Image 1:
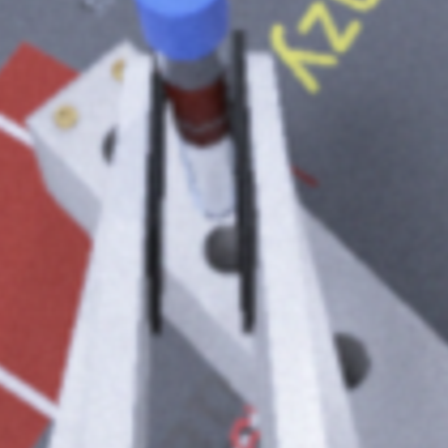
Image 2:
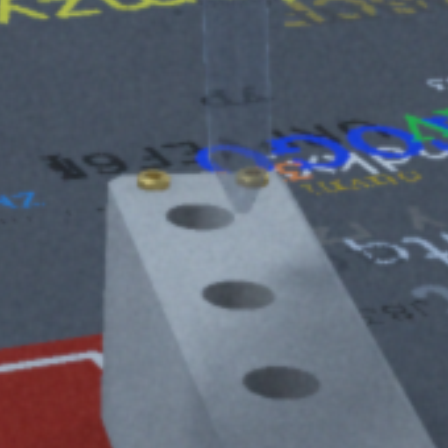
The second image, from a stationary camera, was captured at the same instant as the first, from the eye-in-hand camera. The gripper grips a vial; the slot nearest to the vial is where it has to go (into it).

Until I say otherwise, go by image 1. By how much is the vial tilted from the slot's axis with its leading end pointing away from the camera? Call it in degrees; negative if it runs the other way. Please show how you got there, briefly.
If it were straight, the vial would be seen about 20° from end-on
It's seen about 19° from end-on
Its back end leans 20 - 19 = 1° closer to the camera, so its leading end points farther from the camera
=> 1

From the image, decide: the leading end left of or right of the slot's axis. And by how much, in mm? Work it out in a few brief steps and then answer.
Leading end at (218, 210), slot at (229, 249)
Gap along the axis ≈ 10.0 mm
Pushed straight in, it lands at (217, 229)
Its miss has a component of 13.1 px left
Scale that way ≈ 5.73 px/mm
Offset = 13.1 / 5.73 = 2.3 mm
=> Left, 2.3 mm

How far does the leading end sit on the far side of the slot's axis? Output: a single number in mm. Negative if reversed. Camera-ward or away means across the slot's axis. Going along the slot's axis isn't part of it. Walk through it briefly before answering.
Image 1: leading end at (218, 210), slot at (229, 249)
Image 2: leading end at (242, 211), slot at (238, 295)
Let g be the gap along the axis, d the offset away from image 1's camera, and s the offset to the right in image 1
s ≈ -2.3 mm
In image 1 it looks 6.3 mm out along the axis: 0.31 g + 0.95 d + 0.02 s = 6.3
In image 2 it looks 10.8 mm out along the axis: 0.92 g + 0.32 d - 0.23 s = 10.8
Solving: g = 10.0 mm, d = 3.4 mm
=> 3.4
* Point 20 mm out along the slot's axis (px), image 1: (232, 209)
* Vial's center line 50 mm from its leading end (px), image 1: (196, 83)
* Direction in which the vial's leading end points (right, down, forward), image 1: [0.07, 0.46, 0.89]
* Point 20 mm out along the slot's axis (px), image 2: (244, 149)
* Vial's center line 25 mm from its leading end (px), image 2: (235, 27)
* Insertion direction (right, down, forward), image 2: [-0.02, 0.96, 0.26]
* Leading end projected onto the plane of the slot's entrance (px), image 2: (239, 282)
